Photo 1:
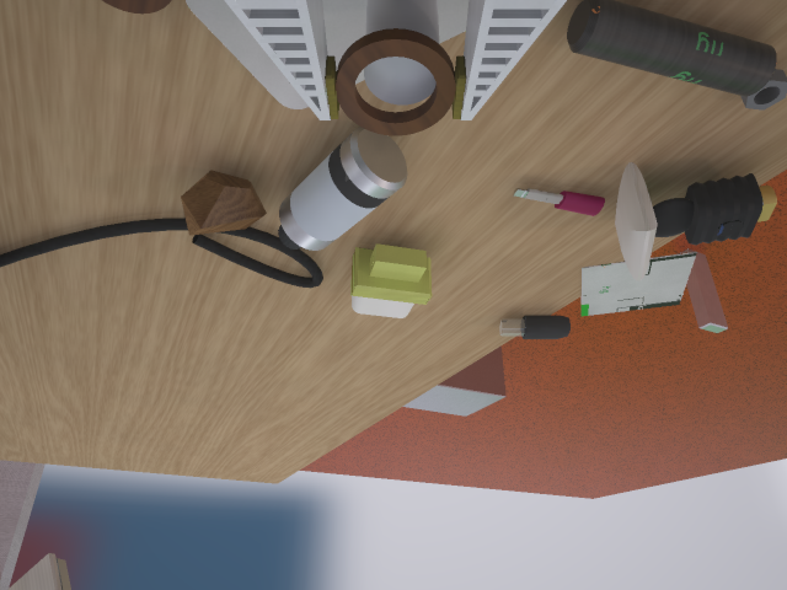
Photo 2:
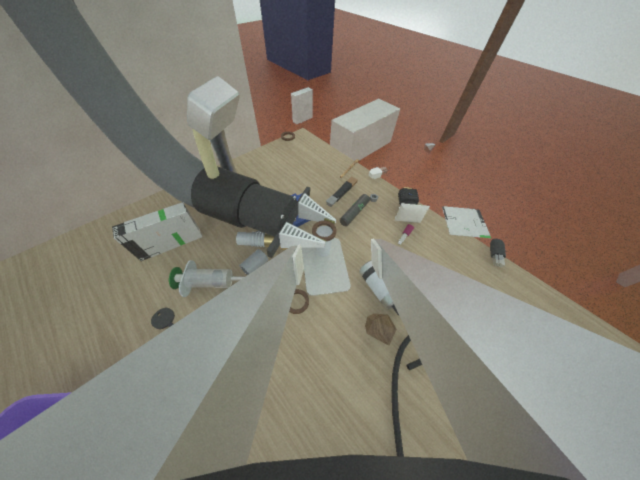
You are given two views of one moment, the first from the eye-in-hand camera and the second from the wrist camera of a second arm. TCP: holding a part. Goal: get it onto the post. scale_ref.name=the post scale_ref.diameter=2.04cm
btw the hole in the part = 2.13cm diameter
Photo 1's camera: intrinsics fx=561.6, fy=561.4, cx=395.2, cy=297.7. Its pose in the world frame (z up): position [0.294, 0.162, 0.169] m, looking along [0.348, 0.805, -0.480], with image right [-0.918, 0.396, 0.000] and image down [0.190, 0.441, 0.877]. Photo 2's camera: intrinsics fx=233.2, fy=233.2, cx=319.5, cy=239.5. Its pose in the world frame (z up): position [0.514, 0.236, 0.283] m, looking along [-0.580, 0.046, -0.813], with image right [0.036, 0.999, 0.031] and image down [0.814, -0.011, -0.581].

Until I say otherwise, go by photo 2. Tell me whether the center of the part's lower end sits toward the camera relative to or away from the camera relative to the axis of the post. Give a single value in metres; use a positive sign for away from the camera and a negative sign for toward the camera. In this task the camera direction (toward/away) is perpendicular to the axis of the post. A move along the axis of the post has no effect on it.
-0.0018

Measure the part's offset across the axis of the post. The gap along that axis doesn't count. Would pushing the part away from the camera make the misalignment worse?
No
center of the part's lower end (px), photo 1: [395, 80]
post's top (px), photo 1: [402, 74]
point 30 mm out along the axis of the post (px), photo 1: [403, 161]
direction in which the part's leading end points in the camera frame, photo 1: [0.00, -0.88, 0.48]
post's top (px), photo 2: [324, 231]
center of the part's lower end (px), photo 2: [324, 231]
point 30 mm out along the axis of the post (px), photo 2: [325, 216]
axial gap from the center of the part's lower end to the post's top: 0.0022 m
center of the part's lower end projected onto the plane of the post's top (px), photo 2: [324, 233]
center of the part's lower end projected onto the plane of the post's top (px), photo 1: [395, 74]

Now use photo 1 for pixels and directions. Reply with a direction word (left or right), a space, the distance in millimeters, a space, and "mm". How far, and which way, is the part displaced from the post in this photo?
left 1.8 mm

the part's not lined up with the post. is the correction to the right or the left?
to the right
